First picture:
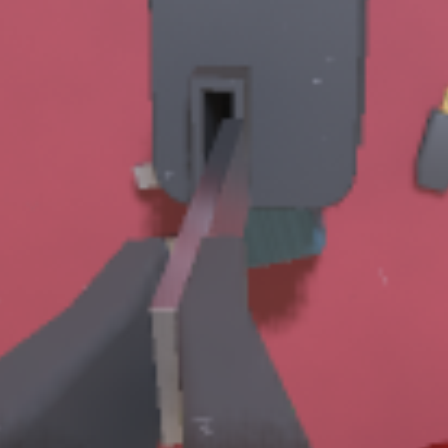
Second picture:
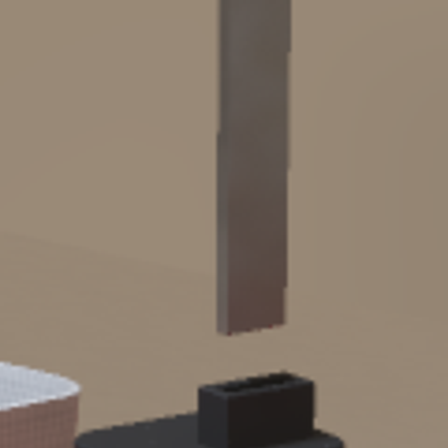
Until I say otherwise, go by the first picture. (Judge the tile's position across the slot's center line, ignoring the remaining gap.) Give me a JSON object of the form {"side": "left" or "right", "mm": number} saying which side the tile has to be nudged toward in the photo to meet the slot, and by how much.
{"side": "left", "mm": 4.0}

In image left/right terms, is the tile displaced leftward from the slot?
No

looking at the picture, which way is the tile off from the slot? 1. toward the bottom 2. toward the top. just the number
1
